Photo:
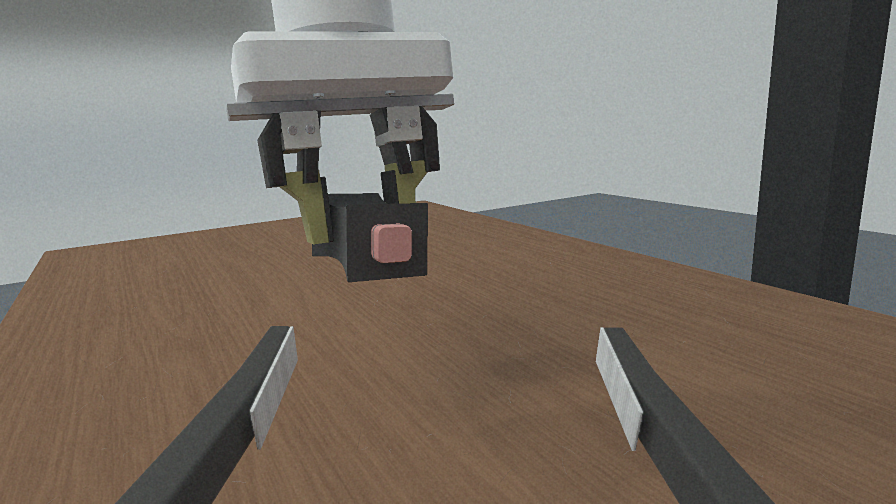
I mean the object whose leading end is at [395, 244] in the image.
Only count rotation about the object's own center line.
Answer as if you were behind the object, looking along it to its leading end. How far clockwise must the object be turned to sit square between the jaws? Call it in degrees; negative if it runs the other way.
5
